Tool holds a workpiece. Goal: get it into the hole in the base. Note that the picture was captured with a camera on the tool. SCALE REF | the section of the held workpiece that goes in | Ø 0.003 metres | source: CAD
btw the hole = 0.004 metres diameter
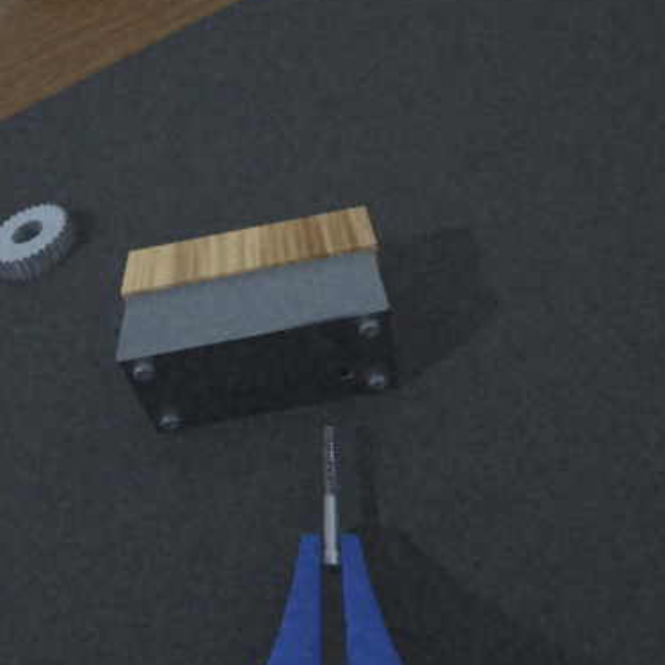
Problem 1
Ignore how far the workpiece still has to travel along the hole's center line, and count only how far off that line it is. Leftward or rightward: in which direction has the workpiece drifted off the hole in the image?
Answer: Leftward
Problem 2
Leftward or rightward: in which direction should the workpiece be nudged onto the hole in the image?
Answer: Rightward
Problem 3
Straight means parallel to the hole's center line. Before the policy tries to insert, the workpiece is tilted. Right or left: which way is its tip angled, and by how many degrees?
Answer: Right, 9 degrees
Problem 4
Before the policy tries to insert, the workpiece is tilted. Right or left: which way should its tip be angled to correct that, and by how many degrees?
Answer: Left, 9 degrees
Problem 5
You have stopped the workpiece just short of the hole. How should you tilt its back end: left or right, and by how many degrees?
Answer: Right, 9°
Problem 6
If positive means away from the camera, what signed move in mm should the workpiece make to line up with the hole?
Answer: -5 mm
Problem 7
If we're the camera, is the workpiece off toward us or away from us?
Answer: away from us
